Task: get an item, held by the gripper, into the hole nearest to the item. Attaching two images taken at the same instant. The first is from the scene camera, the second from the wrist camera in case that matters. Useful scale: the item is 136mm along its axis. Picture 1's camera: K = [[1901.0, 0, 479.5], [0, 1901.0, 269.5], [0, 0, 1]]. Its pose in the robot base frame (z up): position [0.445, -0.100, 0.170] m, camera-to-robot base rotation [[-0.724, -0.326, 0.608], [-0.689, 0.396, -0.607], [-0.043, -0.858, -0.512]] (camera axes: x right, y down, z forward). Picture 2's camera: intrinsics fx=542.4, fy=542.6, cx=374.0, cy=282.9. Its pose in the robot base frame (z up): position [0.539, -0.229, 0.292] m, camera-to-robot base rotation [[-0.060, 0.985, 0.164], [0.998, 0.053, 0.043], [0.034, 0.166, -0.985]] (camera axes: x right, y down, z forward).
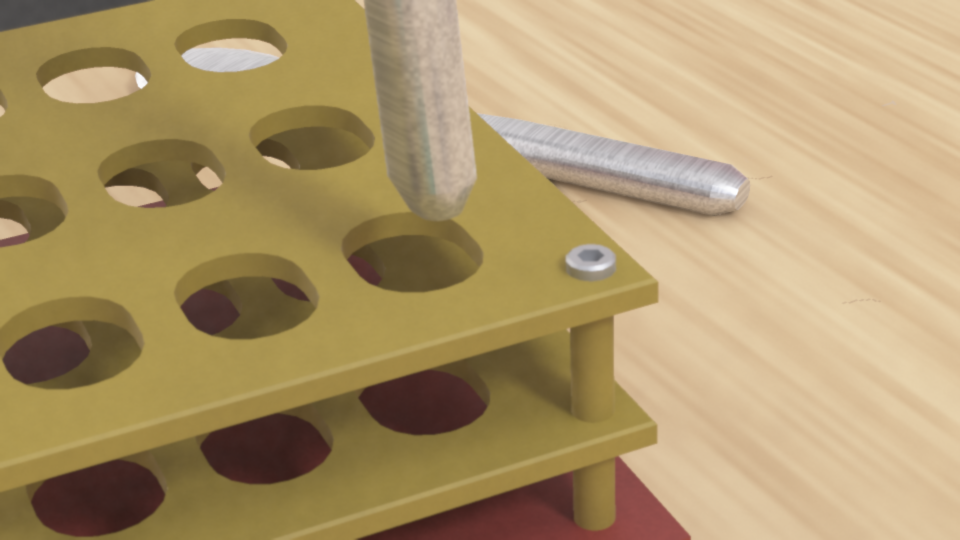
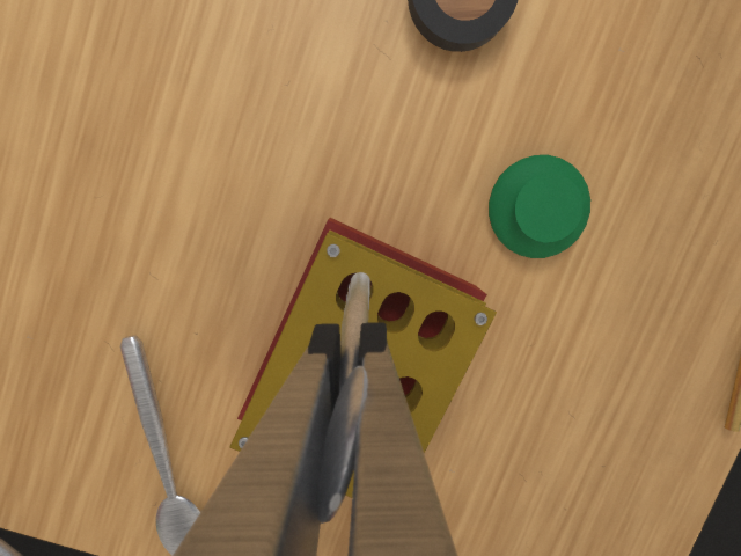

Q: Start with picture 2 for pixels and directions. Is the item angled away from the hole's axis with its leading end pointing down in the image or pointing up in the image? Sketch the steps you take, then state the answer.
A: Leading end at (359, 283)
50 mm back along its center line: (354, 326)
If it were straight, that would be at (360, 308)
The difference has a component of 17.3 px down in the image
At about 3.0 px/mm, that's 17.3 / 3.0 = 5.8 mm
Its back end leans asin(5.8 / 50) = 7° that way, so its leading end points up in the image
So: Up
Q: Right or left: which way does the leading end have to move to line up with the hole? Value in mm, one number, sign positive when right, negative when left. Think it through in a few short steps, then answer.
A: Leading end at (359, 283), hole at (354, 293)
Gap along the axis ≈ 8.3 mm
Pushed straight in, it lands at (359, 280)
Its miss has a component of 4.7 px right
Scale that way ≈ 2.32 px/mm
Offset = 4.7 / 2.32 = 2.0 mm
So: -2.0
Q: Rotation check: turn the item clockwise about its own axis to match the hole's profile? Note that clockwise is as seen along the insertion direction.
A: Yes
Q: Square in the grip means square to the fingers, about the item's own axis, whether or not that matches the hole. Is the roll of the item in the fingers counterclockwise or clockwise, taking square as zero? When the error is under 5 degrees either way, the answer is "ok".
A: Clockwise
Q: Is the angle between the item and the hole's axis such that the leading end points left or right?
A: Right
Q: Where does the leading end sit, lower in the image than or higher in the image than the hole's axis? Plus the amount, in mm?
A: Higher, 6.0 mm
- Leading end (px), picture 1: (435, 208)
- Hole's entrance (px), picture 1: (411, 250)
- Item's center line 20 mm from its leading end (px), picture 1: (413, 34)
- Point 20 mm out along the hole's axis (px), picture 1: (400, 91)
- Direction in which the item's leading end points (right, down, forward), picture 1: [0.11, 0.90, 0.42]
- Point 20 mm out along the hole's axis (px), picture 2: (354, 303)
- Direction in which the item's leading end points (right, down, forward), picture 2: [0.00, -0.28, 0.96]
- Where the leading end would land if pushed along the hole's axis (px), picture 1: (440, 274)
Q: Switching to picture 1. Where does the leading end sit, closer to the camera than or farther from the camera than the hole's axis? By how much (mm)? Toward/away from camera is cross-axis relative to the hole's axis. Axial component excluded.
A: Closer, 5.6 mm
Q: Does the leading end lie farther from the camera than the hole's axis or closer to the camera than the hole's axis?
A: Closer
